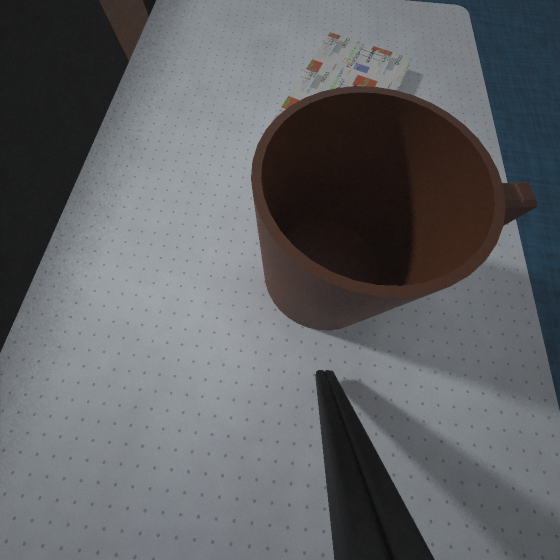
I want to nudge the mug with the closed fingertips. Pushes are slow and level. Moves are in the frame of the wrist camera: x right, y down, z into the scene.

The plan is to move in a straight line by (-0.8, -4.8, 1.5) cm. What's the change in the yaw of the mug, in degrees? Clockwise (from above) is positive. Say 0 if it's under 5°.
13

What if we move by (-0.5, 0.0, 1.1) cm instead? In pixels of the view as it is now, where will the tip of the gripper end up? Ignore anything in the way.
(312, 367)

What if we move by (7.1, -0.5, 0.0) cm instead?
(440, 365)

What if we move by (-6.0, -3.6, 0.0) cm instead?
(226, 314)

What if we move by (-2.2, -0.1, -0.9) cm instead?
(289, 377)

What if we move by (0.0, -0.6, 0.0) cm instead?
(324, 363)
